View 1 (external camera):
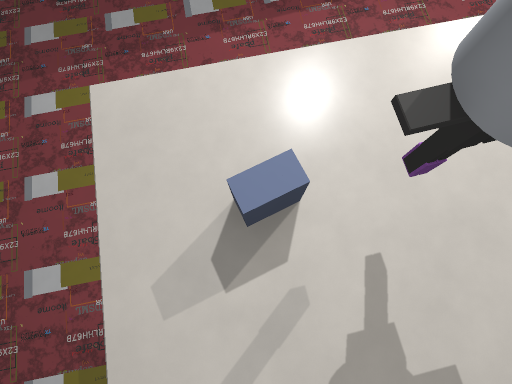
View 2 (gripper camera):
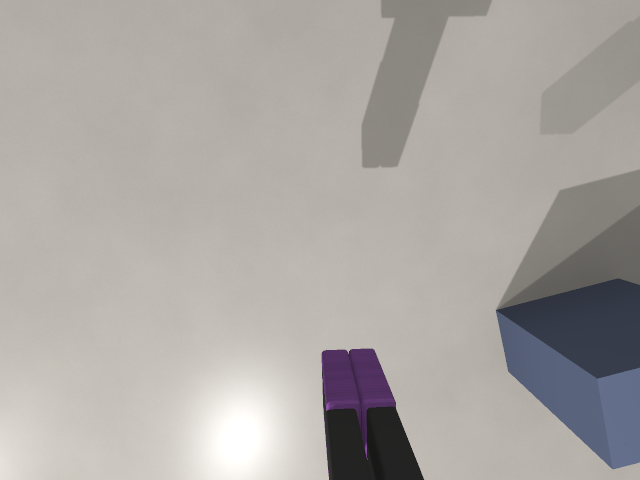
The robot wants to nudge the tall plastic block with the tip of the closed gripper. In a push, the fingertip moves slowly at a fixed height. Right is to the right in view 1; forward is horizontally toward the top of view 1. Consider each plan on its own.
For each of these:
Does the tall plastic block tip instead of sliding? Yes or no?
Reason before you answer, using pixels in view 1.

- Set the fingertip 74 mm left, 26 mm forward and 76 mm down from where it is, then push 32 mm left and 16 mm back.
Center of mass: [267, 191]
Path: [305, 166] to [274, 181]
The push is 8 mm up, and the edge of the base is 32 mm past the center of mass.
Tipping takes table friction over about 4.0, and most tables have less.
Answer: No

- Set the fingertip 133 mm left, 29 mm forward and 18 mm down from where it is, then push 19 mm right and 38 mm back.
Center of mass: [267, 191]
Path: [246, 141] to [268, 182]
The push is 66 mm up, and the edge of the base is 16 mm past the center of mass.
Tipping takes table friction over about 0.2, and most tables have more.
Answer: Yes
